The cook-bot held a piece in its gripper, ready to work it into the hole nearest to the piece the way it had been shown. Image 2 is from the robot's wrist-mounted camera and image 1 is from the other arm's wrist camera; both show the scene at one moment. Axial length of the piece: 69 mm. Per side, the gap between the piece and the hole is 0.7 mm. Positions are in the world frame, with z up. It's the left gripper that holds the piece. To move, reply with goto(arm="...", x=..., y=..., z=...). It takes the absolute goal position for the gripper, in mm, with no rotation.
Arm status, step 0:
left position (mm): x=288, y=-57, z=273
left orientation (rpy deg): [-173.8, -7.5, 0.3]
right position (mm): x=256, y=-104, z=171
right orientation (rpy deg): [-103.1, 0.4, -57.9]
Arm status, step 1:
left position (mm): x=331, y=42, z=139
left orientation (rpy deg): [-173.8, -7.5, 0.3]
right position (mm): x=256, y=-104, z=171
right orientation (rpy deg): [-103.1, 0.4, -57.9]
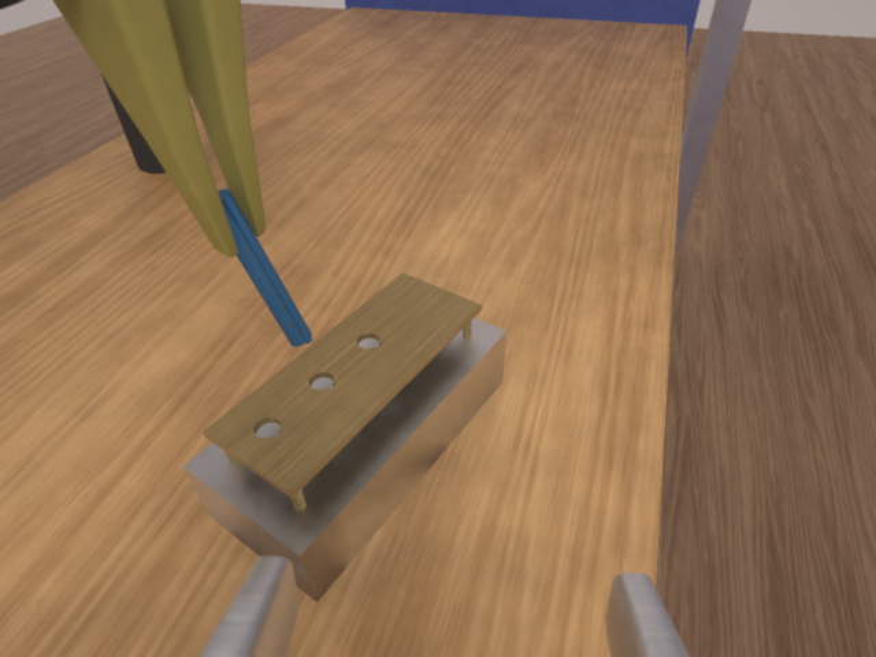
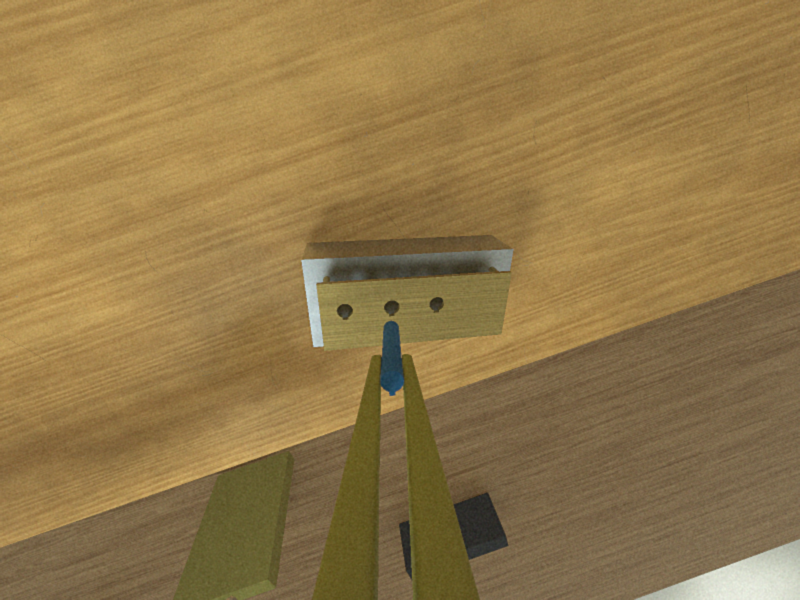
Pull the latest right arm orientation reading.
[-103.1, 0.4, -57.9]

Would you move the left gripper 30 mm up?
goto(arm="left", x=331, y=42, z=169)
